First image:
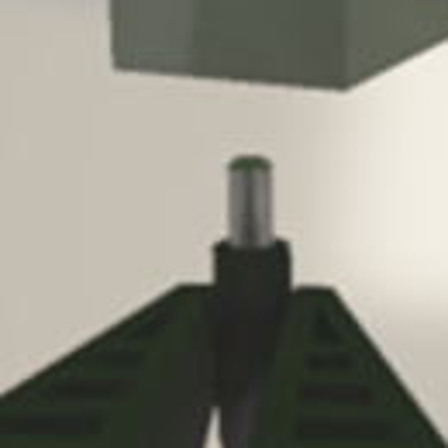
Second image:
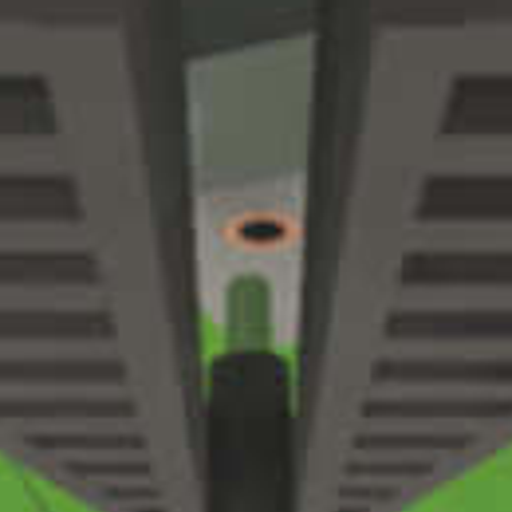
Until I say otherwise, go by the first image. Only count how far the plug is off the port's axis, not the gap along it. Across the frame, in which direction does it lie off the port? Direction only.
left

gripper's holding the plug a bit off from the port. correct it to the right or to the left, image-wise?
to the right

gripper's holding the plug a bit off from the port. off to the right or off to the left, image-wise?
to the left

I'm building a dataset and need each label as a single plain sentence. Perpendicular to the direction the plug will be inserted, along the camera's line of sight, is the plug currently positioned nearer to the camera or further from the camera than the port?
It is positioned nearer to the camera.

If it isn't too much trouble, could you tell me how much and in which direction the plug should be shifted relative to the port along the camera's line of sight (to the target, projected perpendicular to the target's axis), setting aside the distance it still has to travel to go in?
5.8 mm away from the camera

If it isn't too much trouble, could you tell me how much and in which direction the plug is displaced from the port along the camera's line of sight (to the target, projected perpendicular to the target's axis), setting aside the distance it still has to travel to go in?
5.8 mm toward the camera
